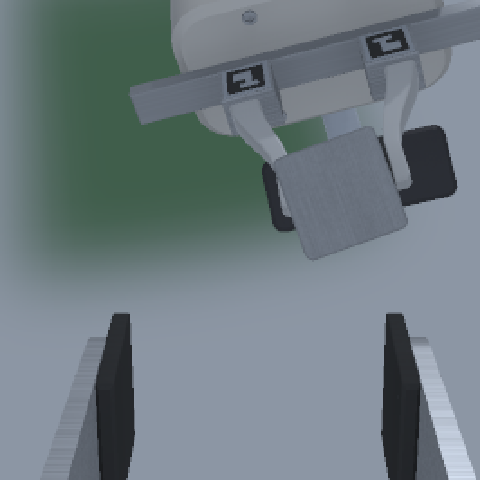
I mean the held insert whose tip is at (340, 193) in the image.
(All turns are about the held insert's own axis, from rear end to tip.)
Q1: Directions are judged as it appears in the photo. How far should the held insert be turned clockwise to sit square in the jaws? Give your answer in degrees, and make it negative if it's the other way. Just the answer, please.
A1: +6
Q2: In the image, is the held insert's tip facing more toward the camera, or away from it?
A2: toward
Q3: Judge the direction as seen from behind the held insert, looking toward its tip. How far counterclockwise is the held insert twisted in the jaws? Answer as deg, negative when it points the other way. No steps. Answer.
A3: -6
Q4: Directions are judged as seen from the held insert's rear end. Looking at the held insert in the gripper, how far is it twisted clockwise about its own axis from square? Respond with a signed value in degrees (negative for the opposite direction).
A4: +6
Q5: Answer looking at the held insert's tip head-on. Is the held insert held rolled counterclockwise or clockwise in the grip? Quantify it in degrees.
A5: counterclockwise, 6 degrees
